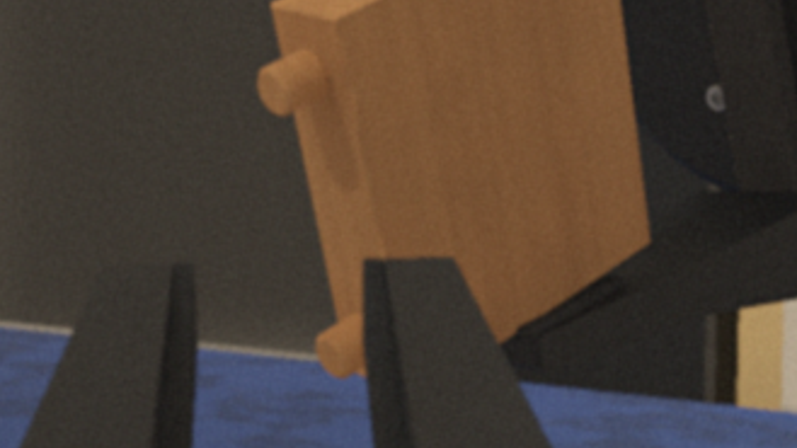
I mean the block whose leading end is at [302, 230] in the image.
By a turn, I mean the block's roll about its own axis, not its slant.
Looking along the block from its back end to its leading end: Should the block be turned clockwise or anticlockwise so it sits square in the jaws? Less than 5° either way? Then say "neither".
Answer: clockwise
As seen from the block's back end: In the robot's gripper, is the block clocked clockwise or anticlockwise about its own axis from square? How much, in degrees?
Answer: 11° anticlockwise
